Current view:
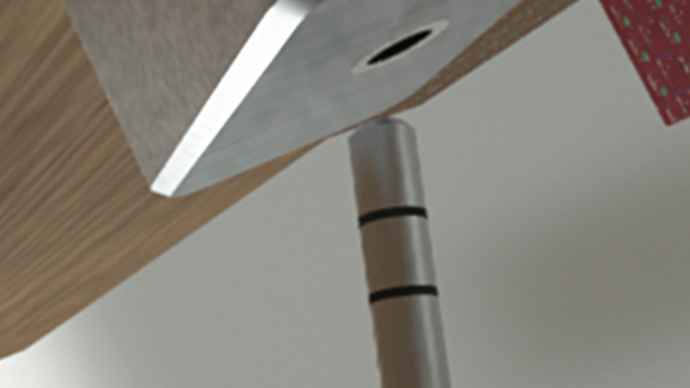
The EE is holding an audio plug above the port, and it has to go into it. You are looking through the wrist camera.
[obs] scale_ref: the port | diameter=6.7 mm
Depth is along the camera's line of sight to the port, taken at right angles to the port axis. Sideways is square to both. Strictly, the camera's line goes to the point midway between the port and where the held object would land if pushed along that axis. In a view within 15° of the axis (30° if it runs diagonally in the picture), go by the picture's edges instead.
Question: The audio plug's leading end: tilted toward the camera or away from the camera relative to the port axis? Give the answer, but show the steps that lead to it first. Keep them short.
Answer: If it were straight, the audio plug would be seen about 83° from end-on
It's seen about 72° from end-on
Its back end leans 83 - 72 = 11° toward the camera, so its leading end points away from the camera
Answer: Away
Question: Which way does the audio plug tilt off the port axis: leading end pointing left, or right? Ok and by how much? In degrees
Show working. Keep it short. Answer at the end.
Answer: Leading end at (379, 125)
20 mm back along its center line: (407, 328)
If it were straight, that would be at (473, 313)
The difference has a component of 64.7 px left
At about 11.03 px/mm, that's 64.7 / 11.03 = 5.9 mm
Its back end leans asin(5.9 / 20) = 17° that way, so its leading end points right
Answer: Right, 17°
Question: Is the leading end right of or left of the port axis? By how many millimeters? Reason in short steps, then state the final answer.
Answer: Leading end at (379, 125), port at (399, 46)
Gap along the axis ≈ 6.0 mm
Pushed straight in, it lands at (352, 71)
Its miss has a component of 52.6 px left
Scale that way ≈ 10.85 px/mm
Offset = 52.6 / 10.85 = 4.8 mm
Answer: Left, 4.8 mm
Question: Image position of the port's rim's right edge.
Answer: (432, 29)
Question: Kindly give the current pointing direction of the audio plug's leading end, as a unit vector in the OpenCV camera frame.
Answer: [-0.07, -0.97, 0.21]
